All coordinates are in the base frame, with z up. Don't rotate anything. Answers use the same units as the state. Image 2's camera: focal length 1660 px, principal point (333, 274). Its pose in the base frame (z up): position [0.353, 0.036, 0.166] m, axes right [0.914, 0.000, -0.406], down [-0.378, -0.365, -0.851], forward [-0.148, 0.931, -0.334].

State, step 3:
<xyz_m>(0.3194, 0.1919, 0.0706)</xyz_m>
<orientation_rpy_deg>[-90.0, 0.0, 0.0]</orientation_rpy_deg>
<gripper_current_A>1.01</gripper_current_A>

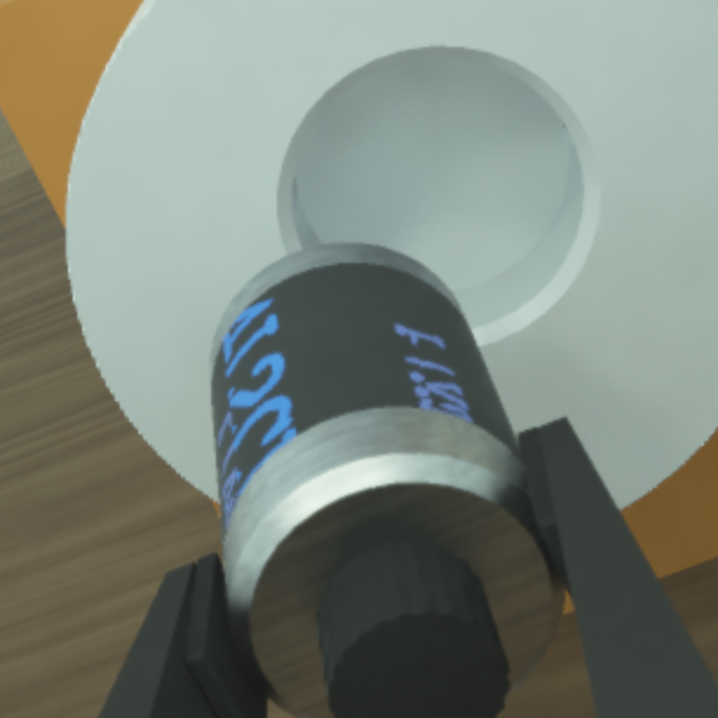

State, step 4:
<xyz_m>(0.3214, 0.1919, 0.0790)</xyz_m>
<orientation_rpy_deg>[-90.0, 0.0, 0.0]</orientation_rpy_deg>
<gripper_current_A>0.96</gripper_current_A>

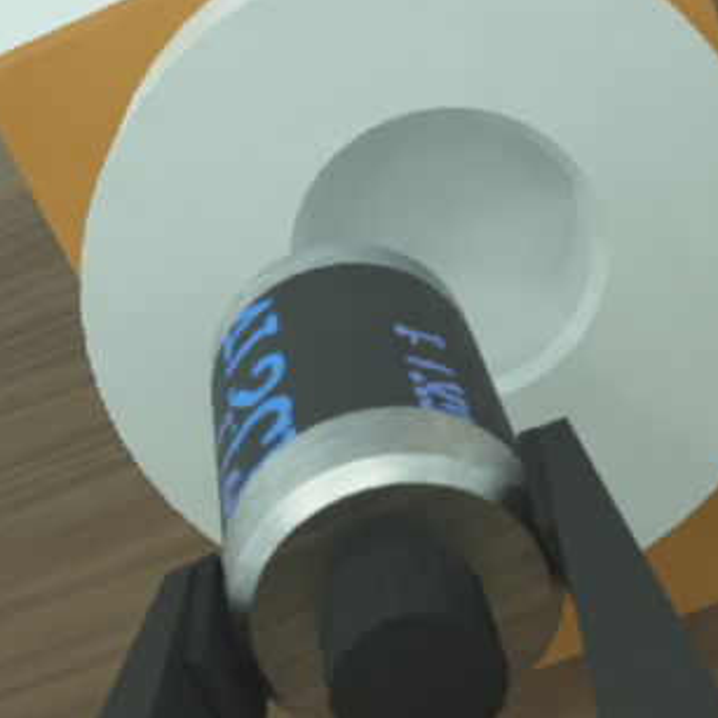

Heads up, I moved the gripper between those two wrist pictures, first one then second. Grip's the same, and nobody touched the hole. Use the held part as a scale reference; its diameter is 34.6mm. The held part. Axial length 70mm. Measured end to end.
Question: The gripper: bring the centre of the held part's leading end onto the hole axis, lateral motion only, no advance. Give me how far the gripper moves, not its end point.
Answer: (0.0168, 0.0000, 0.0001)
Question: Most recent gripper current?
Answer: 0.96 A
